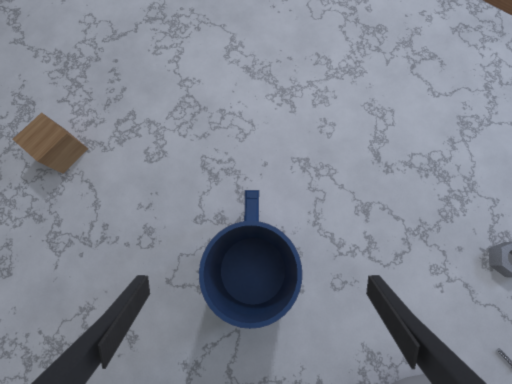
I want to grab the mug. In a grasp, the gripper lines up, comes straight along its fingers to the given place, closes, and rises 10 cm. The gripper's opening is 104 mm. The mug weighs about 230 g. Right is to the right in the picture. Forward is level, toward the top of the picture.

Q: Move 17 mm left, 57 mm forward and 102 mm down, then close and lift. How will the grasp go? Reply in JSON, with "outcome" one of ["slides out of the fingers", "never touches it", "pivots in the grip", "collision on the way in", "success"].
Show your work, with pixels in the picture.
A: Open fingertips: (178, 208) and (297, 208)
Their height above the table: 70 mm
Way in: clear.
The fingers overlap it by 40 mm from their tips.
Width at the pads: 23 mm
Once gripped, the pads press on it head-on.
Weight: about 230 g
Center of mass: (252, 263)
The pads can hold that.
Answer: {"outcome": "success"}
